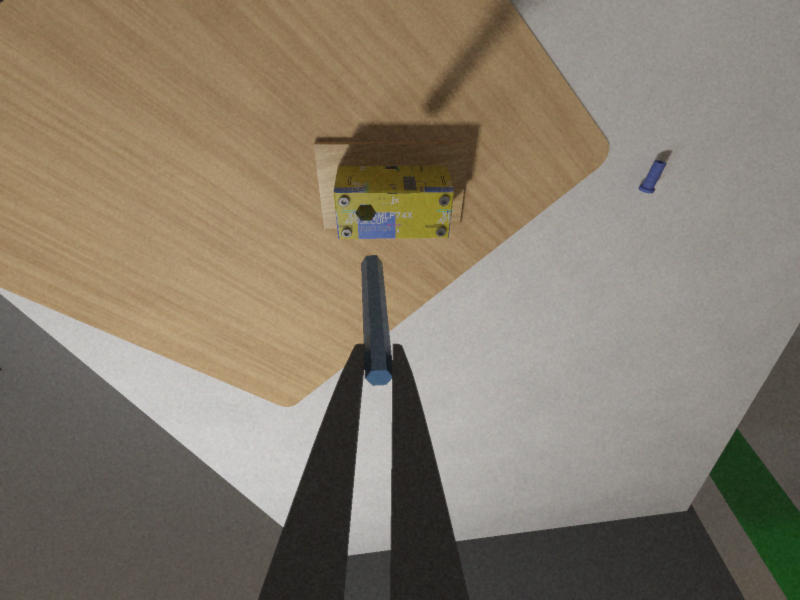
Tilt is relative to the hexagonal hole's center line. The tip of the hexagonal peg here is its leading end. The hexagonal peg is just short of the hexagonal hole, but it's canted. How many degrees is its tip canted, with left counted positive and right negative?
+2.7°
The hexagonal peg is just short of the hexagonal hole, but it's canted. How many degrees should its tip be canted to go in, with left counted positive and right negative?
-2.7°
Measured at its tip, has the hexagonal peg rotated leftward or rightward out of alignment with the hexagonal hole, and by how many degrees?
Leftward, 2.7°
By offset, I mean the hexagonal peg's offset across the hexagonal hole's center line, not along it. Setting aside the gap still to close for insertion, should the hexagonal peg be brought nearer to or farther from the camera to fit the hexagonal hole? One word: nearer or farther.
nearer
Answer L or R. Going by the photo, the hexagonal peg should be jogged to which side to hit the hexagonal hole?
L
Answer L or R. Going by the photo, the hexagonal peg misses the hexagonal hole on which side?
R
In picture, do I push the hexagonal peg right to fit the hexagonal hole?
No
